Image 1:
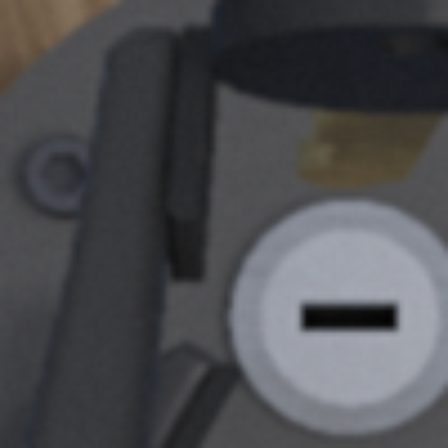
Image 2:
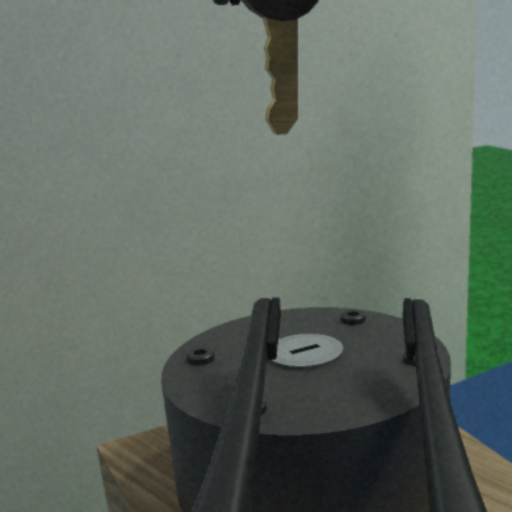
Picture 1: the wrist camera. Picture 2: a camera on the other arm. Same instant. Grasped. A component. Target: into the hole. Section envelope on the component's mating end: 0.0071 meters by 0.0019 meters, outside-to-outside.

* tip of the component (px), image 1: [340, 172]
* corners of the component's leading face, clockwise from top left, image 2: [273, 133], [282, 133], [286, 134], [277, 134]
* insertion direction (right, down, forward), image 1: [-0.12, 0.22, 0.97]
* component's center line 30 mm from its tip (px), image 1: [399, 49]
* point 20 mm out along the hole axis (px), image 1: [361, 271]
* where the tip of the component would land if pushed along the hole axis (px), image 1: [318, 303]
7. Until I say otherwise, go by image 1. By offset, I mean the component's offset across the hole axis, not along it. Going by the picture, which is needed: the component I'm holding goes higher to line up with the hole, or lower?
lower
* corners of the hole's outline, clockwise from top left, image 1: [300, 303], [399, 302], [399, 330], [300, 331]
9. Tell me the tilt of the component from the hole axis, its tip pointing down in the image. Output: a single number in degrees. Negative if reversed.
0
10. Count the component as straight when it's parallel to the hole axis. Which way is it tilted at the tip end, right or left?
left
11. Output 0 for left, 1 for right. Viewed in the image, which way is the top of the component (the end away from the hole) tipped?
1
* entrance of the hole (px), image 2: [304, 349]
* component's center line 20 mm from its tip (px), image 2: [279, 30]
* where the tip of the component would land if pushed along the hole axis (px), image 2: [293, 350]
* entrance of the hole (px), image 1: [350, 317]
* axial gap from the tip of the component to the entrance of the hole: 48.8 mm
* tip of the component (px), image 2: [280, 134]
